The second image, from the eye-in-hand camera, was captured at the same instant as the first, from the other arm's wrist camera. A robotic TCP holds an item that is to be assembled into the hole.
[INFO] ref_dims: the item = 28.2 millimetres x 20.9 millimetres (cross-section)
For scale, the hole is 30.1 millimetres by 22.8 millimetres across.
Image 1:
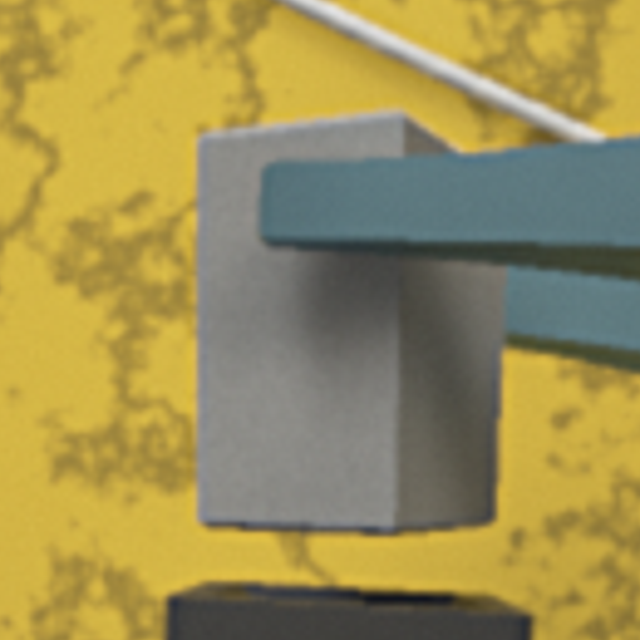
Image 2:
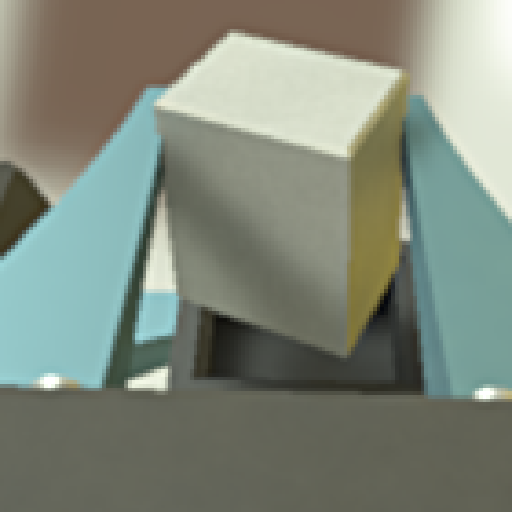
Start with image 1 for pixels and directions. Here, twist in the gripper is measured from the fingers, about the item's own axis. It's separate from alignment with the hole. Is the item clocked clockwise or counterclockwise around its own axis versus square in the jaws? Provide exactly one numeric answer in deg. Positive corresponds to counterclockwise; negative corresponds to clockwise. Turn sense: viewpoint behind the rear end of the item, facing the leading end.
-25
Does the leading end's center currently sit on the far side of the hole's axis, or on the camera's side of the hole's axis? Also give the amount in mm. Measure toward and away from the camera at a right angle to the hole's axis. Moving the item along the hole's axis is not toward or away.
Camera's side, 3 mm
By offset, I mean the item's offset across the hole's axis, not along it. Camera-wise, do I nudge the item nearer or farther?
farther
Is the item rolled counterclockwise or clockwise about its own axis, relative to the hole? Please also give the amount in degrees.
Clockwise, 25 degrees
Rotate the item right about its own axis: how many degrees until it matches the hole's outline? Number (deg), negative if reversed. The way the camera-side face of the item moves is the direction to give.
+25
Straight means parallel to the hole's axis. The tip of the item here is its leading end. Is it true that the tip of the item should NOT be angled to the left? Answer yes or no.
no
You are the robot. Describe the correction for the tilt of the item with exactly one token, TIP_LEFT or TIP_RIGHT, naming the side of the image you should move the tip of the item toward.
TIP_LEFT
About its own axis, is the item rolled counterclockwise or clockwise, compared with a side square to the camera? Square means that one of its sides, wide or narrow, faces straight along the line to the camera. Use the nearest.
Clockwise
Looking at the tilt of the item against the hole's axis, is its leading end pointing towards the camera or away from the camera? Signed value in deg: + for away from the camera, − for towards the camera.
+3
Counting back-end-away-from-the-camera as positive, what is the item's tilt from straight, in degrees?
-3 degrees
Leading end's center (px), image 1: (356, 528)
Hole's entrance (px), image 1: (350, 594)
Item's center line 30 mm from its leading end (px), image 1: (362, 225)
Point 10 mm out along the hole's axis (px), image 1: (355, 500)
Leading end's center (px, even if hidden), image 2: (289, 282)
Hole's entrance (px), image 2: (306, 313)
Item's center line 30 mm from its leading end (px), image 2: (284, 124)
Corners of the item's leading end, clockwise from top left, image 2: (243, 221), (392, 268), (343, 355), (183, 297)
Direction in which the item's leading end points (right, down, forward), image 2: [0.02, 0.85, 0.53]
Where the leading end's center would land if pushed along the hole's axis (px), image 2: (288, 313)
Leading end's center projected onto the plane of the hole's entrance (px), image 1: (353, 596)
